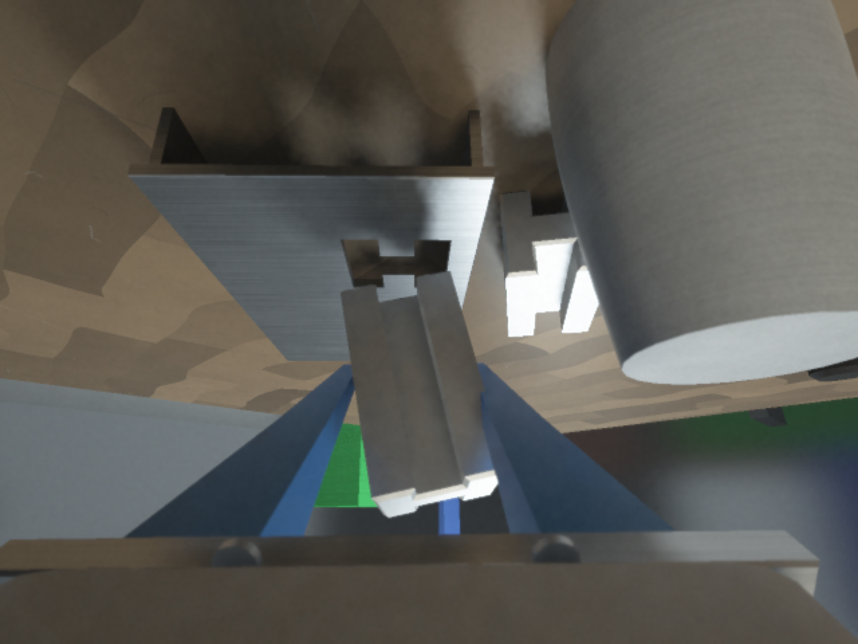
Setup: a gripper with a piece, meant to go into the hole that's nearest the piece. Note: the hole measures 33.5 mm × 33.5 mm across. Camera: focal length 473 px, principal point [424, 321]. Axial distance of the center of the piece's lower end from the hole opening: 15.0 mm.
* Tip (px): [398, 306]
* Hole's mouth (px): [397, 266]
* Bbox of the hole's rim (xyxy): [341, 239, 451, 287]
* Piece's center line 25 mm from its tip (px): [414, 377]
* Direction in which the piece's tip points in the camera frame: [-0.21, -0.86, 0.47]
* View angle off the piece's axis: 60°
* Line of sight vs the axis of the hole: 62°
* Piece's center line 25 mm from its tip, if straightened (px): [397, 382]
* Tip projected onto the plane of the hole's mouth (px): [399, 264]

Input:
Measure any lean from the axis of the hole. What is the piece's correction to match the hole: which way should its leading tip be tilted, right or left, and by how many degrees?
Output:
Right, 11 degrees

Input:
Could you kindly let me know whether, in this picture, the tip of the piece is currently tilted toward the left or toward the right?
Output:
The tip is tilted toward the left.

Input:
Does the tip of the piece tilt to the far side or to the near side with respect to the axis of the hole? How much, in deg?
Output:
Far side, 8°

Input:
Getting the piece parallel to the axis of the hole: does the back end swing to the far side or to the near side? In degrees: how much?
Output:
Far side, 8°
